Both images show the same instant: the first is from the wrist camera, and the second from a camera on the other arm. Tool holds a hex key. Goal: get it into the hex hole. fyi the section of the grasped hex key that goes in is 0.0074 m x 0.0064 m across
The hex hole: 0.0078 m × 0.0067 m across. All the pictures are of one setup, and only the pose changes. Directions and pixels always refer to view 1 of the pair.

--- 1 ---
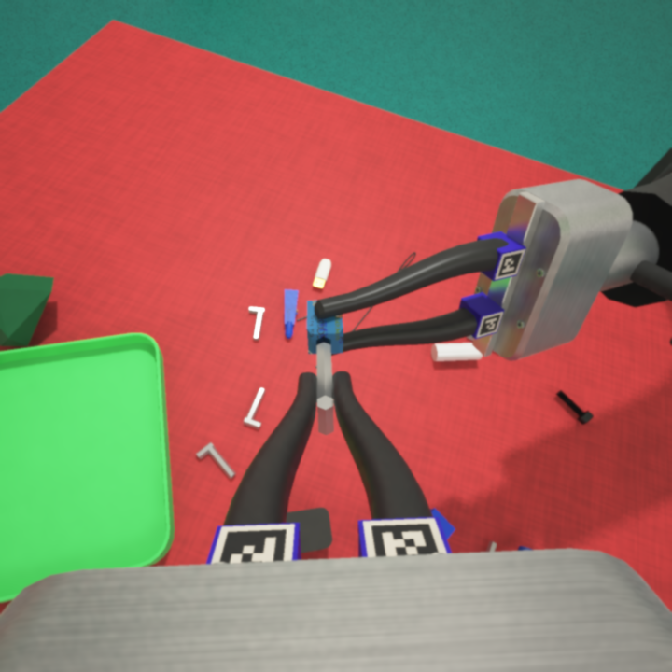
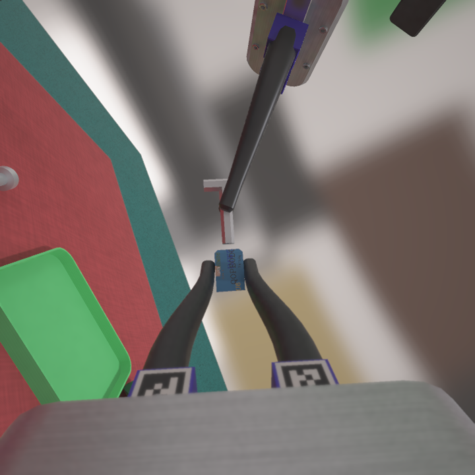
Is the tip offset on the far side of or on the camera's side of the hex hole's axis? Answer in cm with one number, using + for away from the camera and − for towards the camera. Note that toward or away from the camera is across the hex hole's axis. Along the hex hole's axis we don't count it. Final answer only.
0.00
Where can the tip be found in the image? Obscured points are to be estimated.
[323, 347]
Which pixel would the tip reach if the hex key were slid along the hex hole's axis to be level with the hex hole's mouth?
[323, 342]
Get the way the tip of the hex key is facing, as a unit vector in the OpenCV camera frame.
[-0.04, -0.65, 0.76]
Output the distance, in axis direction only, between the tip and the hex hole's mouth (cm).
0.33 cm

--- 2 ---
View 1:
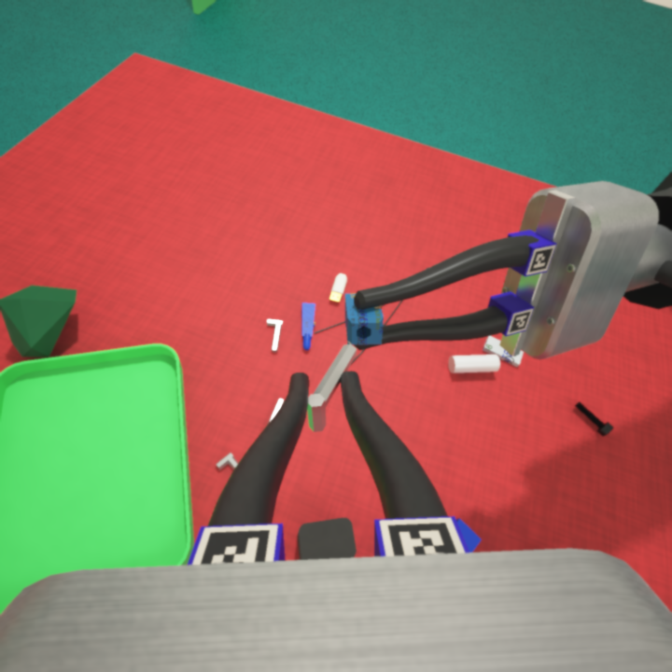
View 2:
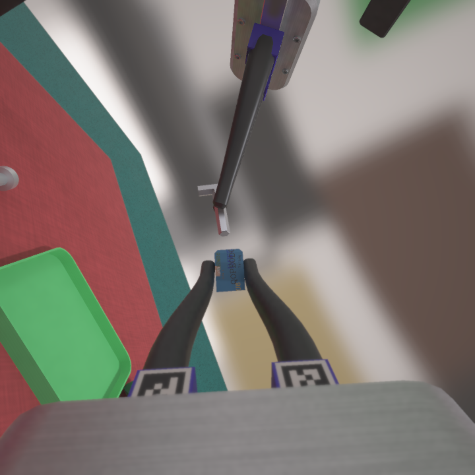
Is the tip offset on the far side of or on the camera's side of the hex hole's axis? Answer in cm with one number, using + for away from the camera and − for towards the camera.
0.08
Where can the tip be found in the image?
[350, 349]
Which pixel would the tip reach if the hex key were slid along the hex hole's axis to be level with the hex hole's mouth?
[349, 335]
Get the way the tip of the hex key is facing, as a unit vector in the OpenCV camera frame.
[0.40, -0.61, 0.68]
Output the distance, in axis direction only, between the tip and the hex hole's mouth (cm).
1.01 cm

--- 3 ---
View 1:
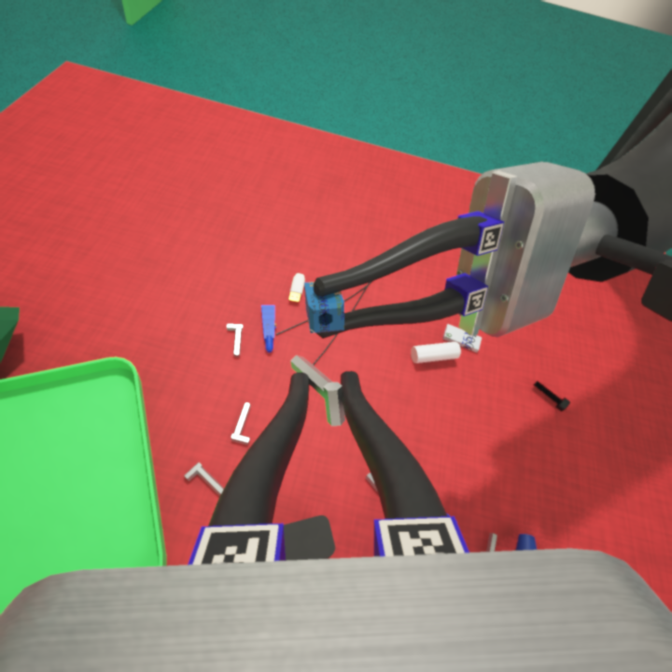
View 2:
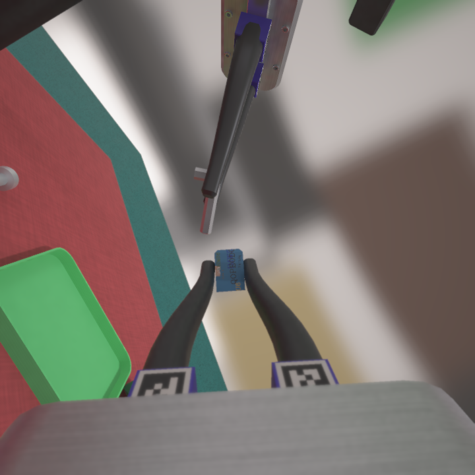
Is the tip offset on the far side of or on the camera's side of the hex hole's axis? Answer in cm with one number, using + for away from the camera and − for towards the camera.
1.22
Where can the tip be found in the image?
[296, 361]
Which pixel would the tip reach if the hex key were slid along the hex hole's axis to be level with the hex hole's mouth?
[294, 345]
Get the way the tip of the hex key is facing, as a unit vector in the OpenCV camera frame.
[-0.47, -0.31, 0.83]
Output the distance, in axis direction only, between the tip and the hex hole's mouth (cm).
1.24 cm

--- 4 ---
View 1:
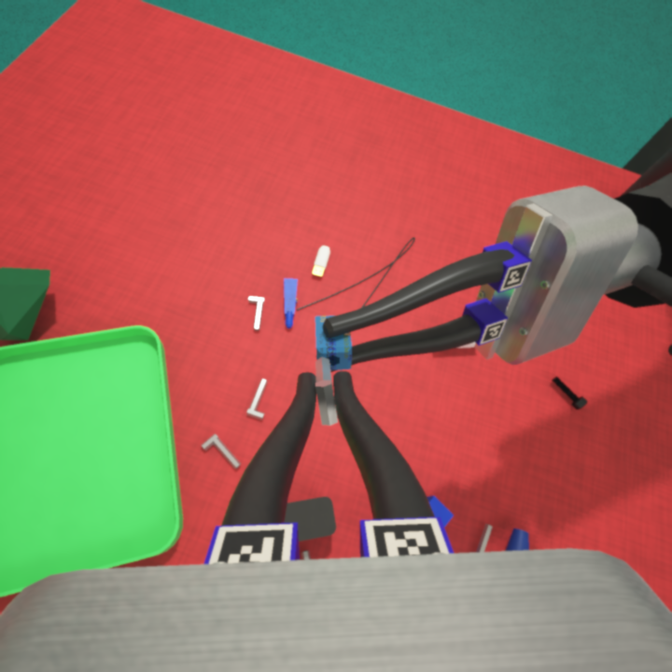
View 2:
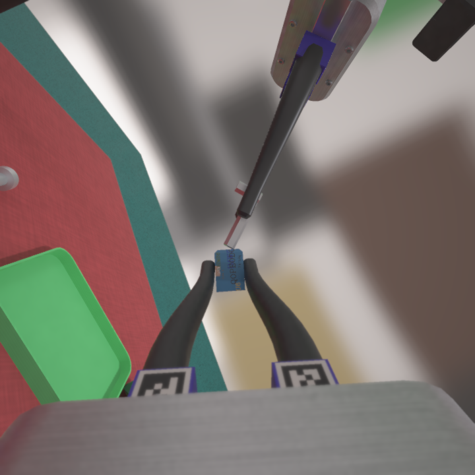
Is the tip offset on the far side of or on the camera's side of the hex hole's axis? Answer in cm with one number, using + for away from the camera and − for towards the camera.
-0.02
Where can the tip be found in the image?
[322, 363]
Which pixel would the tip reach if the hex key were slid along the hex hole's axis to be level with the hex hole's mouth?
[322, 361]
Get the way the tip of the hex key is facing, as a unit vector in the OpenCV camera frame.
[-0.05, -0.25, 0.97]
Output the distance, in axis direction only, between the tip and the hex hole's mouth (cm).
0.18 cm

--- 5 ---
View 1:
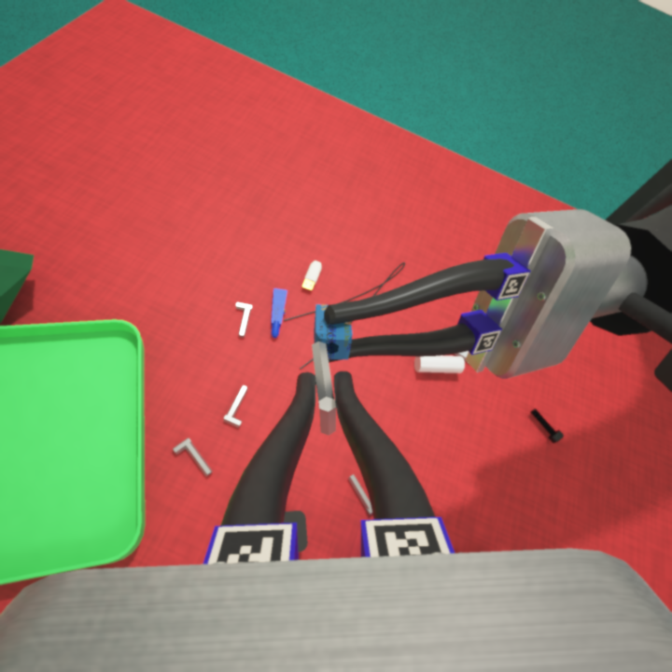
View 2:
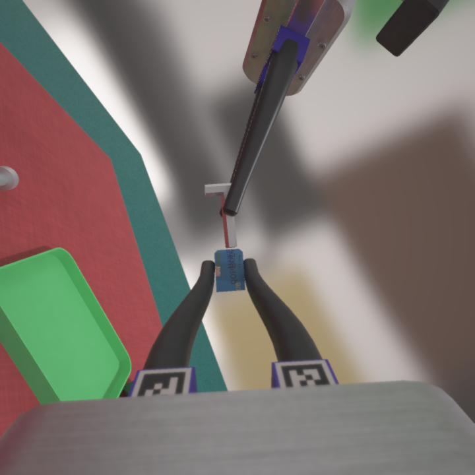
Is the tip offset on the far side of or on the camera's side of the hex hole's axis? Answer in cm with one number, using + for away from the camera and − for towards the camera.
-0.26
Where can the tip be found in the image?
[318, 346]
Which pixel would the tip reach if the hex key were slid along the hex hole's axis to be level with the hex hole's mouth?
[318, 344]
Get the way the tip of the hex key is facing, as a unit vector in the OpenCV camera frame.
[-0.12, -0.68, 0.72]
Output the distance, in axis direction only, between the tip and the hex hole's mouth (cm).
0.14 cm

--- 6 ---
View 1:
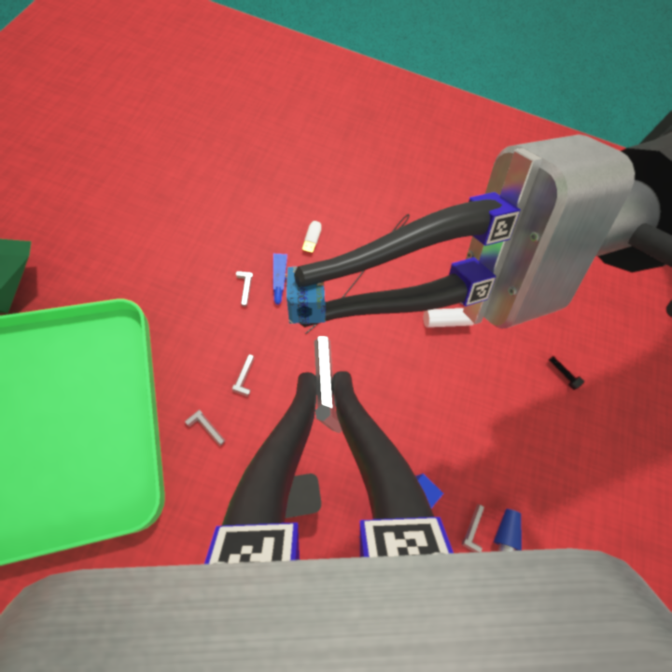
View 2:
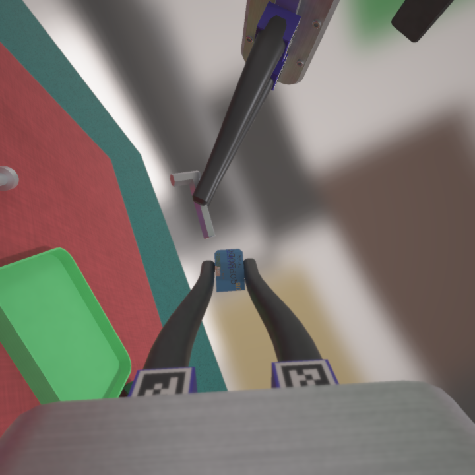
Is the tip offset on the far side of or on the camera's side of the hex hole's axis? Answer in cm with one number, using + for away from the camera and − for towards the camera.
1.05
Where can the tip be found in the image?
[322, 340]
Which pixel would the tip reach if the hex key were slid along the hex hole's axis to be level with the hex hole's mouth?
[321, 328]
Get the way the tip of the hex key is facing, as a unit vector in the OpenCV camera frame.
[-0.07, -0.84, 0.54]
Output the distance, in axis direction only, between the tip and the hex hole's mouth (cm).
0.74 cm
